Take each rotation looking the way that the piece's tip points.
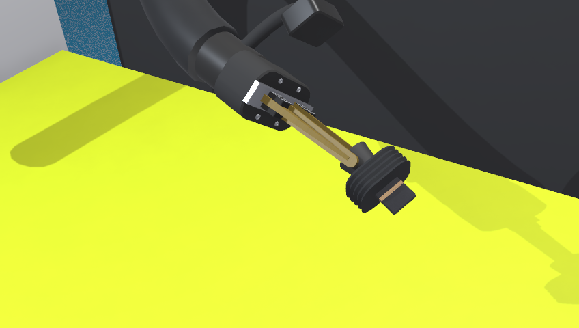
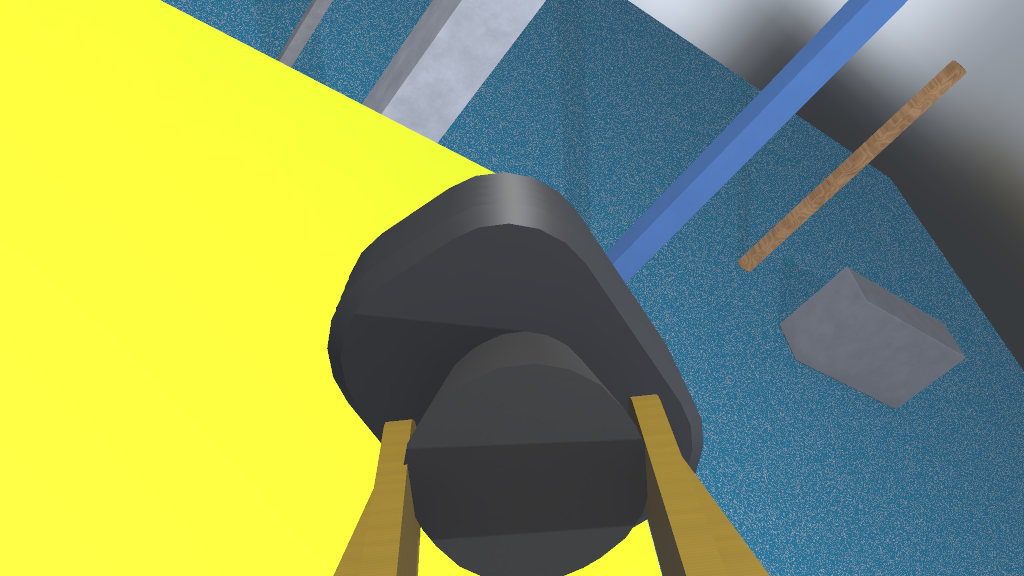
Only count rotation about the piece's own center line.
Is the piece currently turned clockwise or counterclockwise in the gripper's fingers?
counterclockwise

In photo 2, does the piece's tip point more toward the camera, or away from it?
away
